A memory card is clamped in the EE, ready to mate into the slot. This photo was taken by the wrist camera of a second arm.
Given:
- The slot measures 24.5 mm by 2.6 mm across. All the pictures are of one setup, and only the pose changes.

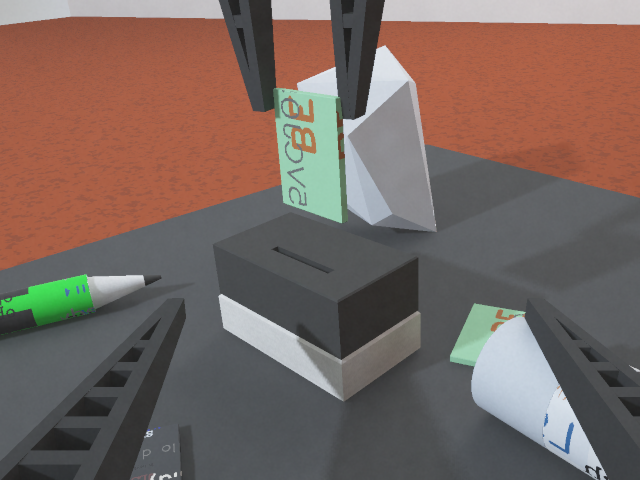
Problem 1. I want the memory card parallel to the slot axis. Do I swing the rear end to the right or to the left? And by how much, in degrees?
0°
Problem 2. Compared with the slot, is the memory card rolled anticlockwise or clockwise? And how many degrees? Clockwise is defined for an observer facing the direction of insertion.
2° clockwise
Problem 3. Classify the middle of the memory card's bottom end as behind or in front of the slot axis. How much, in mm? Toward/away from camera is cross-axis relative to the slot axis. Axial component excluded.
5.4 mm in front
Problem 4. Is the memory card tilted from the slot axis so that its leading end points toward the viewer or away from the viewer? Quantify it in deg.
1° toward
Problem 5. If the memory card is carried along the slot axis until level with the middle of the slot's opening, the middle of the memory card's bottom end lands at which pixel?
(318, 266)
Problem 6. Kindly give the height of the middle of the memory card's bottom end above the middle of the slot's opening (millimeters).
16.6

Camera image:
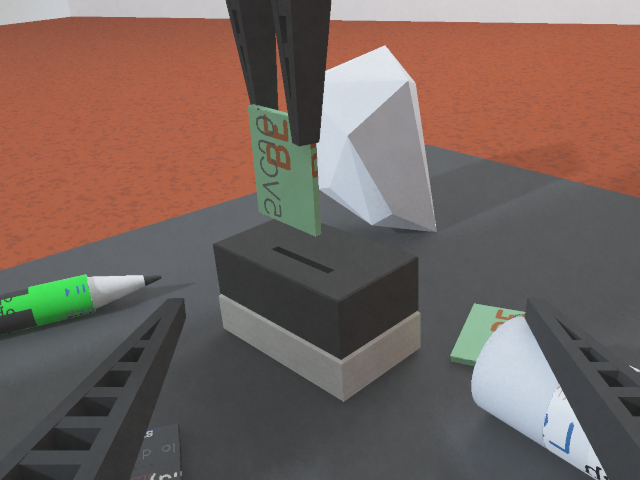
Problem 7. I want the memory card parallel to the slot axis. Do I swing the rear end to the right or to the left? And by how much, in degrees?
1° left
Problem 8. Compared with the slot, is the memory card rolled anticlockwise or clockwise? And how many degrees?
1° anticlockwise
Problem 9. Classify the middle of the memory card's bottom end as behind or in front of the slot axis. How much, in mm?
0.8 mm behind
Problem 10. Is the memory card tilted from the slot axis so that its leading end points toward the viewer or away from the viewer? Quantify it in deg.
3° away
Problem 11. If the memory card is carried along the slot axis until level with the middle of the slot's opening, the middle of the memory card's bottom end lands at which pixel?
(292, 258)
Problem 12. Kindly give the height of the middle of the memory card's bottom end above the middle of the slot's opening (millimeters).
11.3

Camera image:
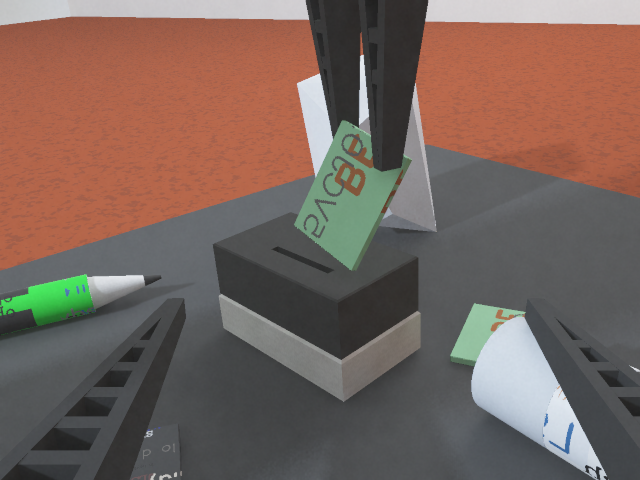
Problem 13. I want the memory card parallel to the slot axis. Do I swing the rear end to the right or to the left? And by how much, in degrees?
29° left
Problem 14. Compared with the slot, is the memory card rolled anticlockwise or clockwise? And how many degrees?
1° clockwise
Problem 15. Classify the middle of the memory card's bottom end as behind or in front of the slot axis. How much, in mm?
10.7 mm in front
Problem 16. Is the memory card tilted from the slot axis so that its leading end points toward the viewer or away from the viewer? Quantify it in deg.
5° toward
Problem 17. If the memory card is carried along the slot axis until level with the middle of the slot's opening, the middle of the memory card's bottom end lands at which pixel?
(325, 274)
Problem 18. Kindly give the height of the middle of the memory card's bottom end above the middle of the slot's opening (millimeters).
8.3

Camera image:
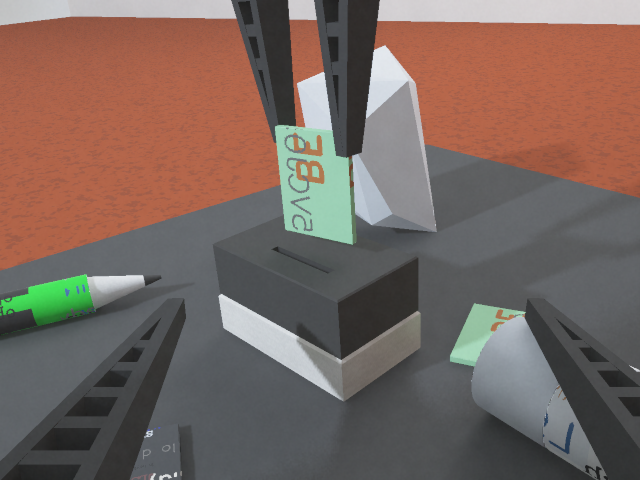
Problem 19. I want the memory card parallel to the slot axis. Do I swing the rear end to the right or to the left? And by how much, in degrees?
0°
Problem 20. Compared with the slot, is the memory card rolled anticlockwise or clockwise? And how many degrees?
12° anticlockwise
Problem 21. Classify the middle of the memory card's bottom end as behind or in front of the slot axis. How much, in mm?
4.9 mm behind
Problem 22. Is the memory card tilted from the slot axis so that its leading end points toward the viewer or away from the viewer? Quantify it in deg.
0°
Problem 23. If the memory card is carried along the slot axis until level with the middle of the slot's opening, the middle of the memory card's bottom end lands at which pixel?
(320, 250)
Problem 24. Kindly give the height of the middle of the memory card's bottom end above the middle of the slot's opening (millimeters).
4.6

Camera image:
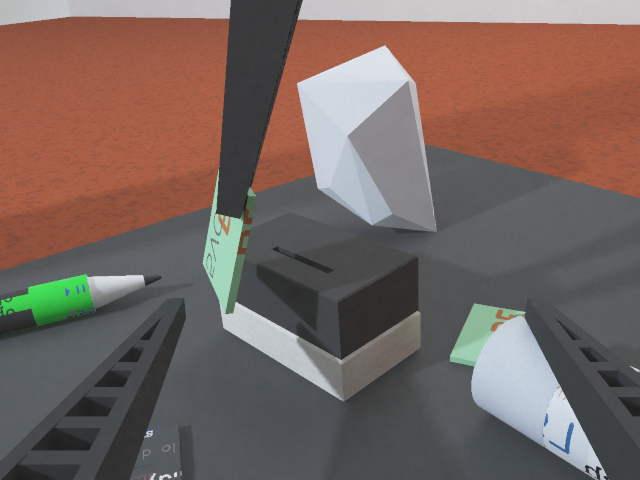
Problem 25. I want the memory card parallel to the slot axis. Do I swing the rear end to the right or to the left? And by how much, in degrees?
17° left
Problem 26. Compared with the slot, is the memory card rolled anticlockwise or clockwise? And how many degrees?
21° clockwise
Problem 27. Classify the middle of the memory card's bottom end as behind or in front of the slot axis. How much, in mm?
15.7 mm in front
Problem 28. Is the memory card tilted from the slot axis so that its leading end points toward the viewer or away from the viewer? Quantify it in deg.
4° away
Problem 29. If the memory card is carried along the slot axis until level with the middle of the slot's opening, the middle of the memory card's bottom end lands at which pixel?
(218, 296)
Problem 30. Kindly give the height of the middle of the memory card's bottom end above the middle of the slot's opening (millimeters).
2.6

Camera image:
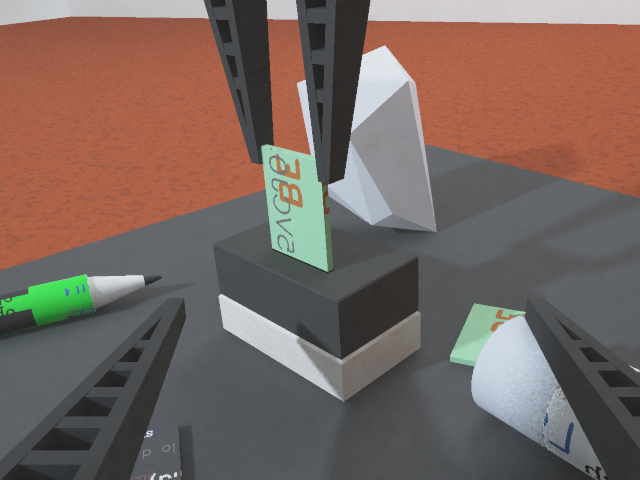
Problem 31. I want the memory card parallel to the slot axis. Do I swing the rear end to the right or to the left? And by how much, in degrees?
0°
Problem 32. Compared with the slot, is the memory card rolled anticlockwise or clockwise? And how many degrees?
0°
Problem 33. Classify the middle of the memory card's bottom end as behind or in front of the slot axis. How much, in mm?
0.0 mm
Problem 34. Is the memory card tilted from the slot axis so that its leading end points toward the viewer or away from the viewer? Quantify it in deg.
0°
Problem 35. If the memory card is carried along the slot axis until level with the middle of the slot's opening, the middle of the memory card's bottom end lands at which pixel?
(301, 259)
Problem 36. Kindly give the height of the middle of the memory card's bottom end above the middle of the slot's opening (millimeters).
0.1

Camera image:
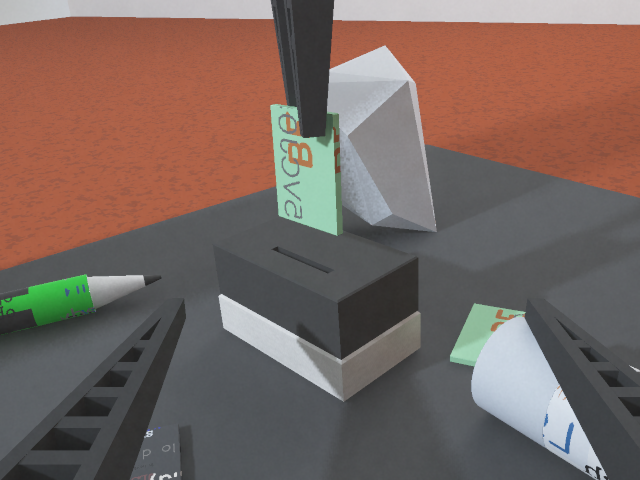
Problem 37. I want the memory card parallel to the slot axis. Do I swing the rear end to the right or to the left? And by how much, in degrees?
1° left
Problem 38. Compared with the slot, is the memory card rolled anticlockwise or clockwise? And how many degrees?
0°
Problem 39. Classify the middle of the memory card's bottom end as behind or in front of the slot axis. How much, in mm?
2.7 mm in front
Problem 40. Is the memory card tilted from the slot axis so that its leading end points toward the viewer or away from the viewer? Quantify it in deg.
3° toward
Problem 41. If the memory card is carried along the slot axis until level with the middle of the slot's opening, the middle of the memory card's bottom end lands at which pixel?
(312, 262)
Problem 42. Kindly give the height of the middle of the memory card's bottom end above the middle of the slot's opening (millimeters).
11.8

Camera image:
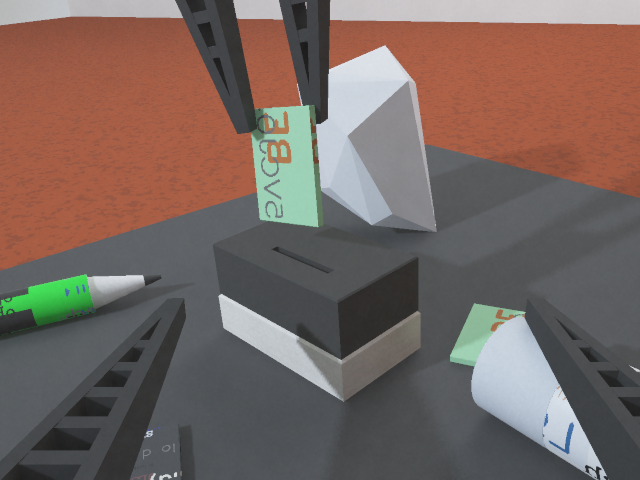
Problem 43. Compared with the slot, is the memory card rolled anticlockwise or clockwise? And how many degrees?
3° anticlockwise
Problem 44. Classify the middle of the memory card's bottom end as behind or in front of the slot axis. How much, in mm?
0.5 mm behind
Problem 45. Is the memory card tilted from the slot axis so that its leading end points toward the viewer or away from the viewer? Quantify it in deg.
12° toward
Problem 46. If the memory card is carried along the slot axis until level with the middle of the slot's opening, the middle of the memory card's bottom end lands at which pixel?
(293, 259)
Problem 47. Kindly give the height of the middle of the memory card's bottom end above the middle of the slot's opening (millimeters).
11.4
